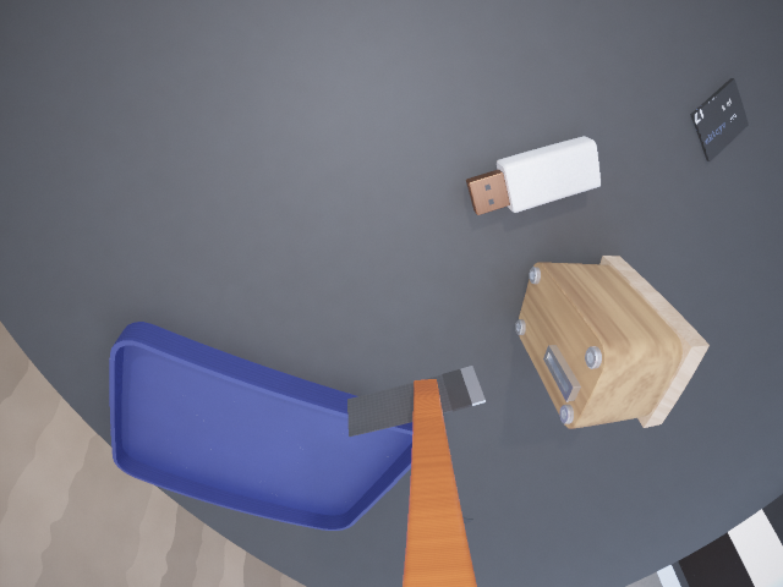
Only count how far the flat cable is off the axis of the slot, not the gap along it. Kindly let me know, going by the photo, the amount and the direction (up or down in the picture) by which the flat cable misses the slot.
Down, 1.7 mm
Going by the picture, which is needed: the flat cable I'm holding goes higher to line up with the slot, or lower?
higher
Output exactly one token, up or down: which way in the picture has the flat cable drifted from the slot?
down
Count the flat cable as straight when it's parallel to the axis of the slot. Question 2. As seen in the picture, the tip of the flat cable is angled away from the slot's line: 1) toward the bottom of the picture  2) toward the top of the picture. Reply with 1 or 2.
2
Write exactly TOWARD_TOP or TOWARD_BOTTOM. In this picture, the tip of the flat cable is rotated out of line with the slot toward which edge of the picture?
TOWARD_TOP
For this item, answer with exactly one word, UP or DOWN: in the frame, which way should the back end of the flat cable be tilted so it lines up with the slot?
UP
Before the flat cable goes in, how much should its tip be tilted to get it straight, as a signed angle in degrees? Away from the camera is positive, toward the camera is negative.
+13°
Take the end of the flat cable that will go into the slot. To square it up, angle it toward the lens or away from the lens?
Away from the lens
